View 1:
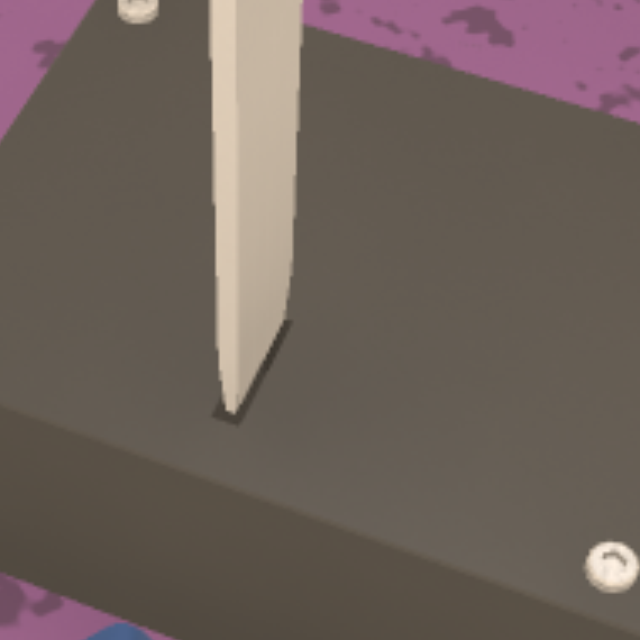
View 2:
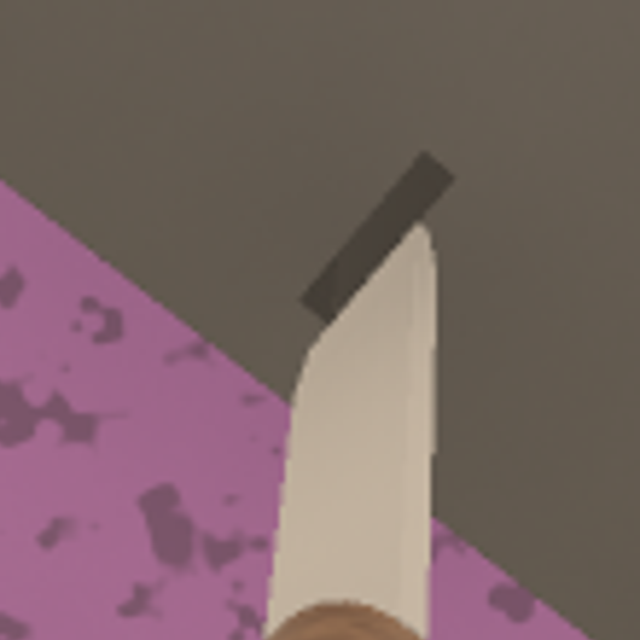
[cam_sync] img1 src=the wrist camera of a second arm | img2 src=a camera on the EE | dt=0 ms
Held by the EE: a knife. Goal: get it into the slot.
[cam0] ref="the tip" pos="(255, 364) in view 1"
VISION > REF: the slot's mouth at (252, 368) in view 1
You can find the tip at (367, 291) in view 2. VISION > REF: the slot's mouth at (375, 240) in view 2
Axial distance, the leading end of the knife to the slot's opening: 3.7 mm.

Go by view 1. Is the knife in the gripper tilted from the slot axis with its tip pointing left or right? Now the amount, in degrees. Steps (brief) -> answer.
Tip at (255, 364)
30 mm back along its center line: (257, 144)
If it were straight, that would be at (257, 143)
The difference has a component of 0.3 px left
At about 12.2 px/mm, that's 0.3 / 12.2 = 0.0 mm
Its back end leans asin(0.0 / 30) = 0° that way
=> 0°

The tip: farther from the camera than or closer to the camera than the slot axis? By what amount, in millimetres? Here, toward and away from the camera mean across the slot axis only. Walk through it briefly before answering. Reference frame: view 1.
View 1: tip at (255, 364), slot at (252, 368)
View 2: tip at (367, 291), slot at (375, 240)
Let g be the gap along the axis, d the offset away from view 1's camera, and s the offset to the right in view 1
s ≈ 0.2 mm
In view 1 it looks 0.3 mm out along the axis: 0.6 g + 0.8 d = 0.3
In view 2 it looks 3.5 mm out along the axis: 0.35 g - 0.91 d + 0.22 s = 3.5
Solving: g = 3.7 mm, d = -2.4 mm
=> 2.4 mm closer

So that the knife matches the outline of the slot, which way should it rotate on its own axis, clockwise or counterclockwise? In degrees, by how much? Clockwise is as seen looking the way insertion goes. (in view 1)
0°

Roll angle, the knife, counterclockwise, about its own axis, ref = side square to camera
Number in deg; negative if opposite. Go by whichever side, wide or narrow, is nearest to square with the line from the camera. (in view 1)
-22
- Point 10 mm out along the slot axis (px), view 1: (253, 305)
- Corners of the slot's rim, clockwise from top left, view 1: (265, 312), (293, 321), (239, 426), (210, 416)
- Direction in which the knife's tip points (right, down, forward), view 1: [0.01, 0.49, 0.87]
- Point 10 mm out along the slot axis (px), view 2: (372, 293)
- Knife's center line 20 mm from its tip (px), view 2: (358, 408)
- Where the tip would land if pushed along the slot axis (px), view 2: (369, 272)
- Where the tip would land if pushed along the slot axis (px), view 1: (255, 387)
